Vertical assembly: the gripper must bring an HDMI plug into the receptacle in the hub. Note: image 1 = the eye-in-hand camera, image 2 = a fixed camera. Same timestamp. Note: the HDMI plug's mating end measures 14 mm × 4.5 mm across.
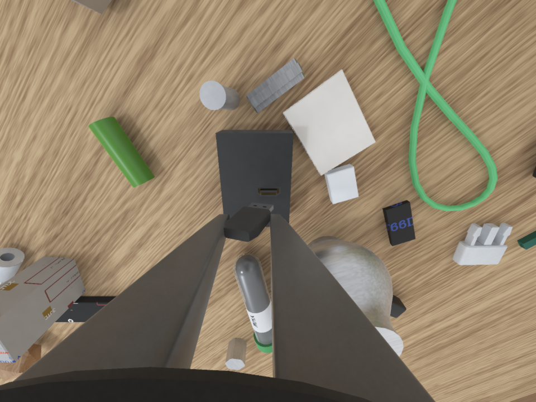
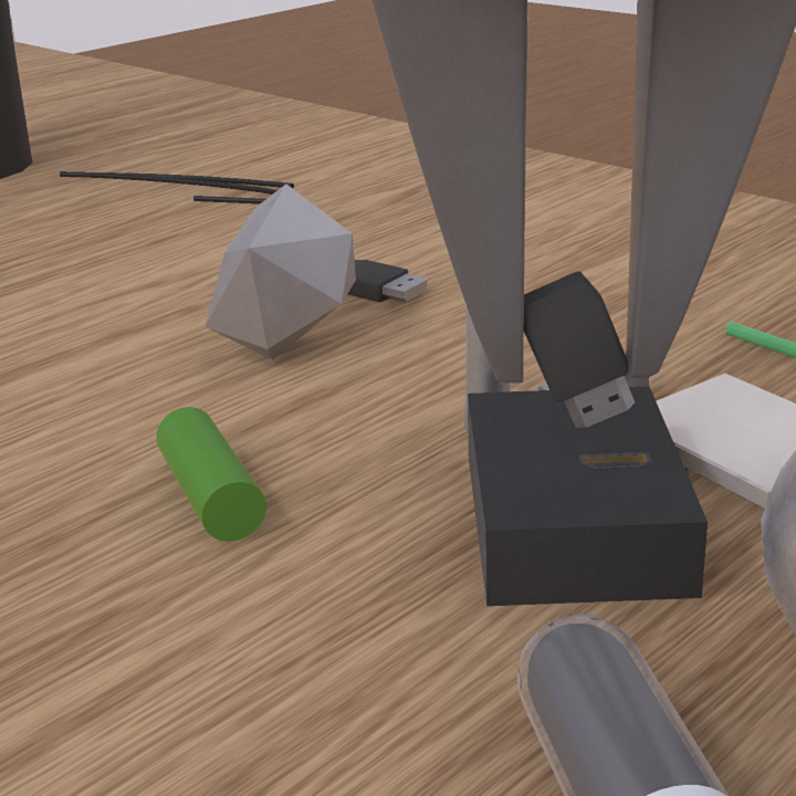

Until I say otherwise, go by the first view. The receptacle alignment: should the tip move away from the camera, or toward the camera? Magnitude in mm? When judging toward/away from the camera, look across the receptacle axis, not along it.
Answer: toward, 4 mm

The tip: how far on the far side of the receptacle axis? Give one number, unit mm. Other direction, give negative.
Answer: +4

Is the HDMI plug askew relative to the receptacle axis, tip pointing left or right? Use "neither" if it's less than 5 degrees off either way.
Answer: right

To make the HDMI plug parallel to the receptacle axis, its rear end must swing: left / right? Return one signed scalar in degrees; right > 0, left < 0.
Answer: +22

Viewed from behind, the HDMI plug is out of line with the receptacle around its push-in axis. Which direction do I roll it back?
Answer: Clockwise

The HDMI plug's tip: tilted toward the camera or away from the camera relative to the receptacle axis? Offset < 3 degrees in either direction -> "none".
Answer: none

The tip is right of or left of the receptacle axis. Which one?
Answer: left
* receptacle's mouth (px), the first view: (268, 191)
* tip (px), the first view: (262, 206)
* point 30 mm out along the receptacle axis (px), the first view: (268, 212)
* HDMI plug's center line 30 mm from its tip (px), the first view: (239, 231)
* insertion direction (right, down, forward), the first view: [0.00, -0.41, 0.91]
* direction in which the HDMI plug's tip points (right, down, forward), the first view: [0.37, -0.38, 0.84]
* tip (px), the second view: (605, 415)
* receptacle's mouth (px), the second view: (615, 460)
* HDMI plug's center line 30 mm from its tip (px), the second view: (556, 300)
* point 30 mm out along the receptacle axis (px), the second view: (620, 340)
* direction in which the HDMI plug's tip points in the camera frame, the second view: [0.41, 0.81, 0.41]
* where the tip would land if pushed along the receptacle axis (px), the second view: (603, 470)
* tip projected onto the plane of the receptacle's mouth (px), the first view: (263, 197)
